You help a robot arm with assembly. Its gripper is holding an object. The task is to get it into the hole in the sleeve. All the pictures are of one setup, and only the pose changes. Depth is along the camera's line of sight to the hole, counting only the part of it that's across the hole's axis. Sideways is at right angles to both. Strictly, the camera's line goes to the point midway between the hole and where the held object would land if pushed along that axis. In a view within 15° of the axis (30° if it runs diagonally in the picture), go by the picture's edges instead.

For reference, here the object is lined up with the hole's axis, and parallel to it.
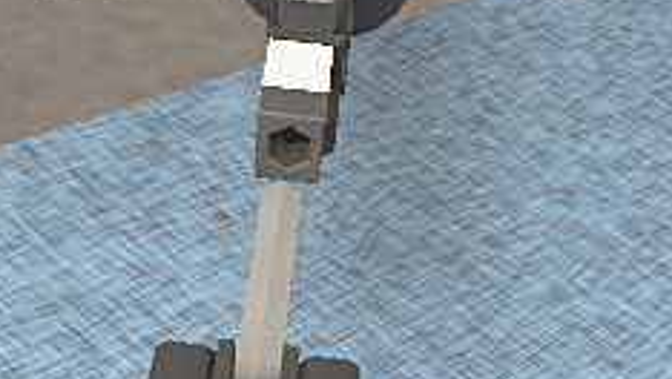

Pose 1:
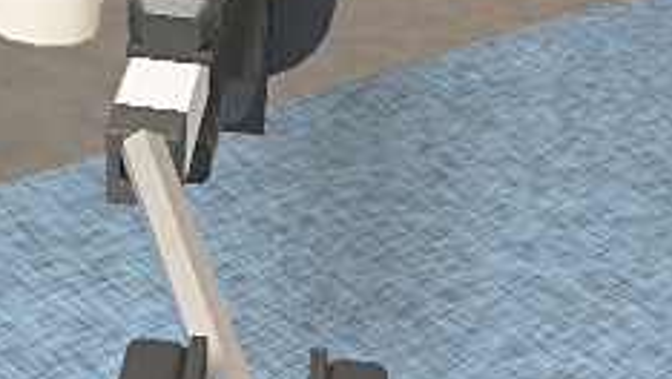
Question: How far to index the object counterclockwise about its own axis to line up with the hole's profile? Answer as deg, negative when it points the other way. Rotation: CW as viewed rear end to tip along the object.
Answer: 0
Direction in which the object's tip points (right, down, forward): [-0.32, -0.81, 0.49]

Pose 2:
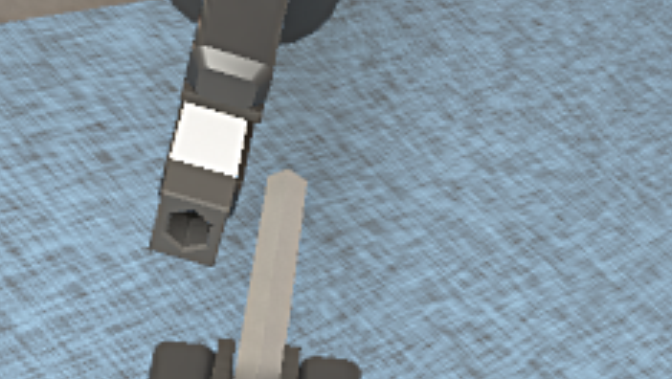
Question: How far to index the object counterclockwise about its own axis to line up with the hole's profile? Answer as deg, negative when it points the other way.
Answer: -10
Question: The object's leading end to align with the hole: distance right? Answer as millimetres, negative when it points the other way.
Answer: -13
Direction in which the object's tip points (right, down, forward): [0.05, -0.73, 0.68]

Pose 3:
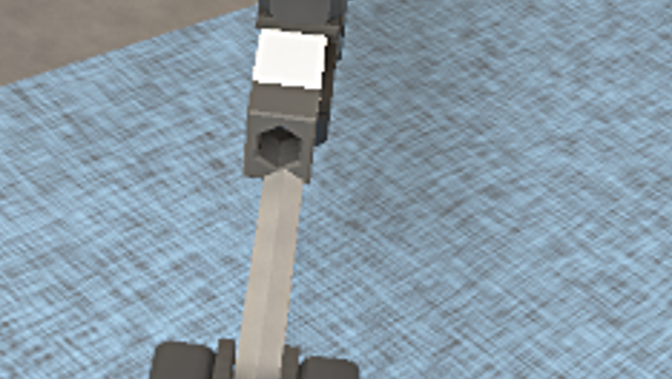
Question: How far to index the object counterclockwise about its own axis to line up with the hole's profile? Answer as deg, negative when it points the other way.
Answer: -1
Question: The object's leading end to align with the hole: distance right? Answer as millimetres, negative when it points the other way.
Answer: -1
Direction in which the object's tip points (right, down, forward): [0.04, -0.73, 0.68]

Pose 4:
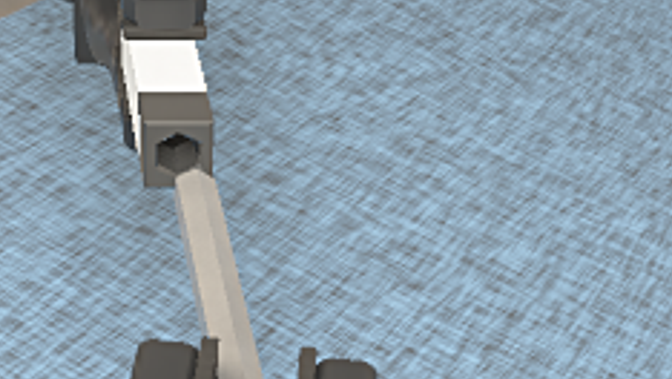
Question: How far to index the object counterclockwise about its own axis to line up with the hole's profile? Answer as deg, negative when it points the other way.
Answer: +6
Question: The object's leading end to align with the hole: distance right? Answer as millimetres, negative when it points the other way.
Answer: -1
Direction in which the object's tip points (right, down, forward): [-0.21, -0.72, 0.66]

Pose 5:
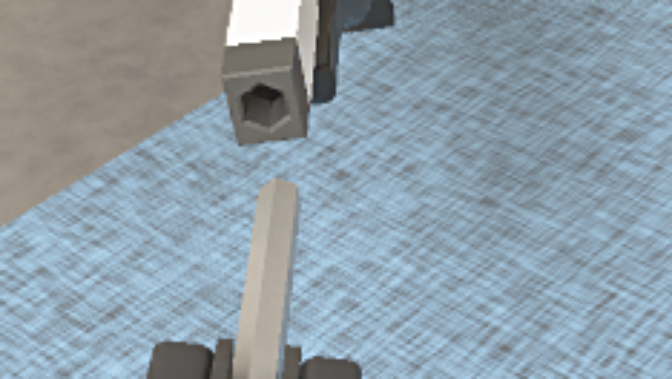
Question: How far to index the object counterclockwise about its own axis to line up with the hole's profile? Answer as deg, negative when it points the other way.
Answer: 0
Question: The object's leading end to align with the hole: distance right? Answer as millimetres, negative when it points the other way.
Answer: -4
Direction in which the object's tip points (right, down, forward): [0.03, -0.71, 0.71]

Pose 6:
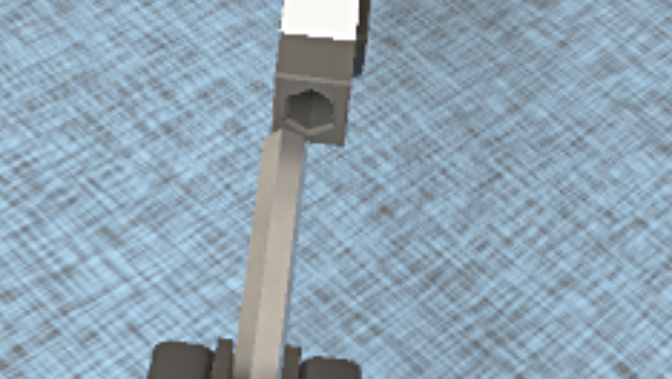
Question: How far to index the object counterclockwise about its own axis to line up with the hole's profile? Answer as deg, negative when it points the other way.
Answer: -12
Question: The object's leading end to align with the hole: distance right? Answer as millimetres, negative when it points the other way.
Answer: +3
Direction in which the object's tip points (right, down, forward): [0.06, -0.84, 0.54]

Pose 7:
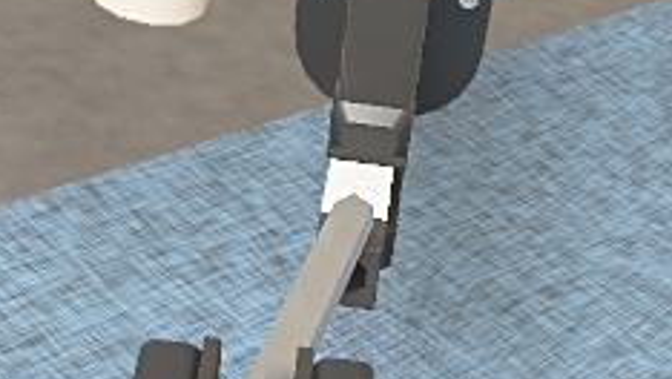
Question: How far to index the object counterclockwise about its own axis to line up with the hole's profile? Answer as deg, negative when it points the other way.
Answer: -7
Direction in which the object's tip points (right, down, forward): [0.23, -0.66, 0.72]
